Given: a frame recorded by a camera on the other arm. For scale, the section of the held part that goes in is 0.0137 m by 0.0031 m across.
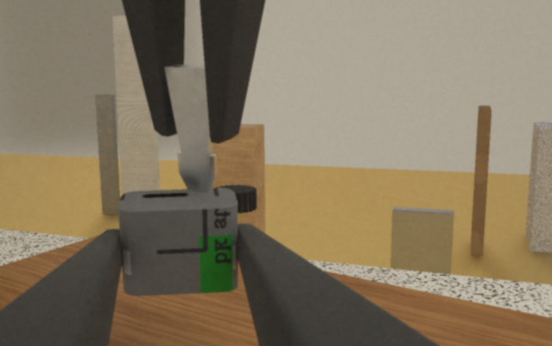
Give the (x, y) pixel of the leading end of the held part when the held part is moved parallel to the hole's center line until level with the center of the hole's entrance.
(198, 191)
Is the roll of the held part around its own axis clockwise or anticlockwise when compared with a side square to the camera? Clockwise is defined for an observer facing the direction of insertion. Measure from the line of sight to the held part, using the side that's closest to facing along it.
Clockwise
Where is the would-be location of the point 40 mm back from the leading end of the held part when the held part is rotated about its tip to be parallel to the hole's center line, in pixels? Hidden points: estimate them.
(194, 67)
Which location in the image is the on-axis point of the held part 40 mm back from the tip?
(193, 67)
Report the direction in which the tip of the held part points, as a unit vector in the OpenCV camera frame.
[0.04, 0.95, 0.30]
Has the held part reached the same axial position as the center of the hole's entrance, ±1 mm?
Yes
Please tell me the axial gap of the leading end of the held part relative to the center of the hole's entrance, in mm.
0 mm
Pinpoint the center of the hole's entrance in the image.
(165, 195)
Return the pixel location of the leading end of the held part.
(198, 190)
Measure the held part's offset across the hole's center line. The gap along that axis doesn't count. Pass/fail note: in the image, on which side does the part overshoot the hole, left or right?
Right
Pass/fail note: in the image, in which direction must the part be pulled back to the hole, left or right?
Left
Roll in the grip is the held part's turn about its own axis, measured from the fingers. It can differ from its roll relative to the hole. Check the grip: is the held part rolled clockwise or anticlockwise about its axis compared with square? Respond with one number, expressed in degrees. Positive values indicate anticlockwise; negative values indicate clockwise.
7
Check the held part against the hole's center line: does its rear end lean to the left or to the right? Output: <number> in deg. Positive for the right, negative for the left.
-1
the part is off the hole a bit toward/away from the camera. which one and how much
away, 3 mm
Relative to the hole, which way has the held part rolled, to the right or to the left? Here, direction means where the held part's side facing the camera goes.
Left
